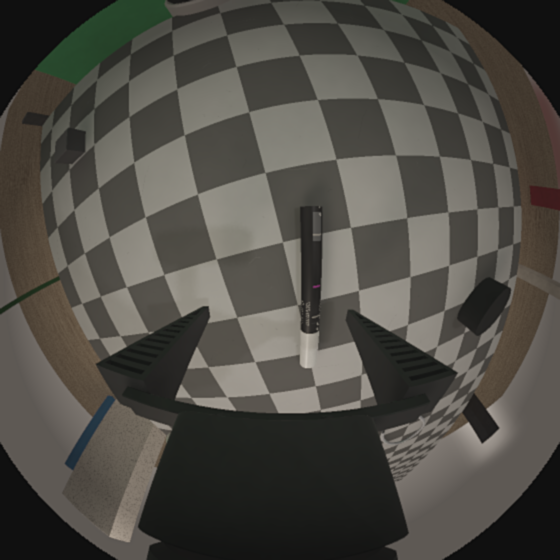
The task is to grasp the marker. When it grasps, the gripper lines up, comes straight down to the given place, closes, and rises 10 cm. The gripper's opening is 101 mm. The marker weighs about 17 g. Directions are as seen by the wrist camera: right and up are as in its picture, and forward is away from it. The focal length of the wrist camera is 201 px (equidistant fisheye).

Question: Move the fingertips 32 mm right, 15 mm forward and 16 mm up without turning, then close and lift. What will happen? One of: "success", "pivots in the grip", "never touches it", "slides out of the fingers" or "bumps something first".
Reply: success

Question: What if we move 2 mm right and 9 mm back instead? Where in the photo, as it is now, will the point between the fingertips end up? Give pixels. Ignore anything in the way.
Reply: (280, 316)

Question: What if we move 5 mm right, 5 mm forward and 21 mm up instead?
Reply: (284, 284)

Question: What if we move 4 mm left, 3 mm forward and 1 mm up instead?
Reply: (272, 313)
